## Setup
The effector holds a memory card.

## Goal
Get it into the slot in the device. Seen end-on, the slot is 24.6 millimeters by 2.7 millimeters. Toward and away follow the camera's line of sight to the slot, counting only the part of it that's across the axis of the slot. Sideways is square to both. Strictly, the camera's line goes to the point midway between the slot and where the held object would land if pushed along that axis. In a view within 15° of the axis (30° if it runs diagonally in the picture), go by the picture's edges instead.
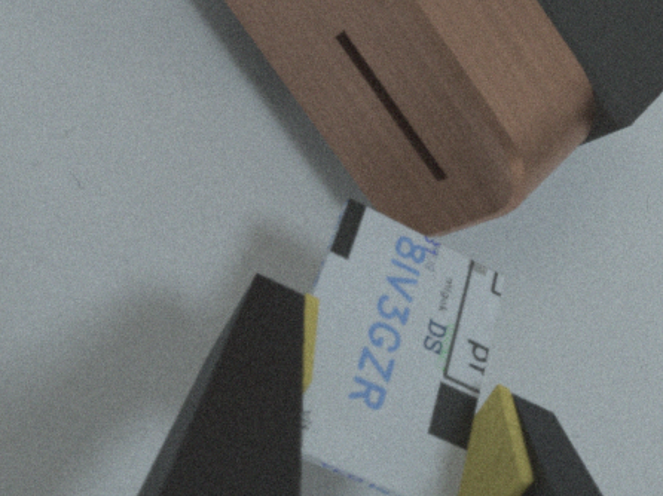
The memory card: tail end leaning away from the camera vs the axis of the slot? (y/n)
No

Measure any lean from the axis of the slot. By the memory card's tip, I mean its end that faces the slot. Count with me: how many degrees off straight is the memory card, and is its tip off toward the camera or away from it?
6 degrees, away from the camera.

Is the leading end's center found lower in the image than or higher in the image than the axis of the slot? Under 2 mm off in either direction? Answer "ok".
Lower

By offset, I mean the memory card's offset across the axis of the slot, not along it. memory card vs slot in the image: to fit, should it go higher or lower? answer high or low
high

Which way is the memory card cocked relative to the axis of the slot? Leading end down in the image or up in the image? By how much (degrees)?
Up, 25°

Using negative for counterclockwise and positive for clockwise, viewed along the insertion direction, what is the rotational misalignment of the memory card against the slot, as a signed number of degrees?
-11°

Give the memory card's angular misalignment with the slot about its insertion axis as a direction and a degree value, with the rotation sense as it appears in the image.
anticlockwise 11 deg
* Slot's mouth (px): [391, 107]
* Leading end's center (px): [425, 240]
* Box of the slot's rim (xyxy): [334, 29, 448, 182]
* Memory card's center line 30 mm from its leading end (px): [361, 461]
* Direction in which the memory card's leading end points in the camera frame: [0.24, -0.75, 0.62]
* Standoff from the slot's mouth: 0.008 m
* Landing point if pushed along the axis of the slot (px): [460, 207]
